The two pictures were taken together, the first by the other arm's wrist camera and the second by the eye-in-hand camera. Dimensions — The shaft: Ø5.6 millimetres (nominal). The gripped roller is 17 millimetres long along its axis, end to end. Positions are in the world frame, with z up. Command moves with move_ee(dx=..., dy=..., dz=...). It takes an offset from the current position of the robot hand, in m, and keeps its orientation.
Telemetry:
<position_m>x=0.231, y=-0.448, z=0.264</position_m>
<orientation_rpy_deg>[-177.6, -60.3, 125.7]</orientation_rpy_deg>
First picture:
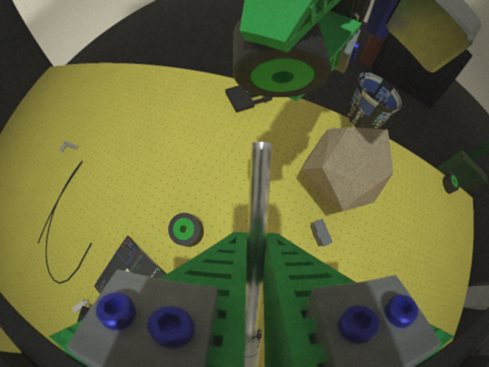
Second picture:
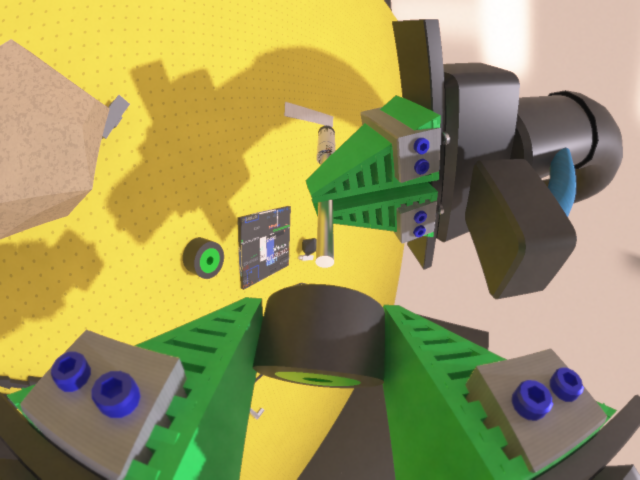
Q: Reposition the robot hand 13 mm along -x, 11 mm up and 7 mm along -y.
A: move_ee(dx=-0.013, dy=-0.007, dz=0.011)
